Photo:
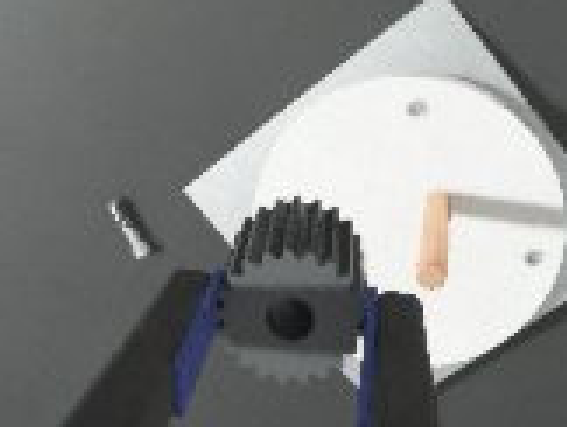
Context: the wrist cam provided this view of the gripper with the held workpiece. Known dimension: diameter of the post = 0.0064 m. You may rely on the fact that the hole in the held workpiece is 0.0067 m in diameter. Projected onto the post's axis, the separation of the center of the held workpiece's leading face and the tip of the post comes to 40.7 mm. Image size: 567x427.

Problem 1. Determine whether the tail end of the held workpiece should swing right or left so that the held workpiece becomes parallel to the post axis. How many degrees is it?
Left, 7°
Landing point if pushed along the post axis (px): (335, 172)
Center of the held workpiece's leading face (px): (298, 257)
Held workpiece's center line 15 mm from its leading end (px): (292, 303)
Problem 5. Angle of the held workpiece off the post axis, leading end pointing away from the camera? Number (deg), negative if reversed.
0
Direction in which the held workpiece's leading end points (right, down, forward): [-0.02, -0.35, 0.94]
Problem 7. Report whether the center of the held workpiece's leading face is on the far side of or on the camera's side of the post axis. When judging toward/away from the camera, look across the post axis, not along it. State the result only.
Camera's side
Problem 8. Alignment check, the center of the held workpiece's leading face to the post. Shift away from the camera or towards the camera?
Away
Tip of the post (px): (431, 276)
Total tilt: 7°
